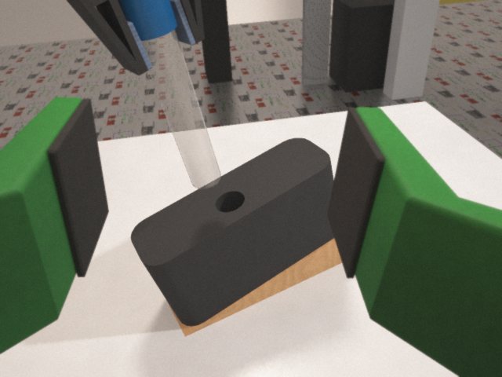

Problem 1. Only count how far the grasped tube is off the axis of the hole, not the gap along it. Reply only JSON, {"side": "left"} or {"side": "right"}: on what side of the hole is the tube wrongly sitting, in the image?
{"side": "left"}
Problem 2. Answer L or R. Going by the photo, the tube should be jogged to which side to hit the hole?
R
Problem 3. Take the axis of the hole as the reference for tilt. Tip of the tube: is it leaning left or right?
Left.
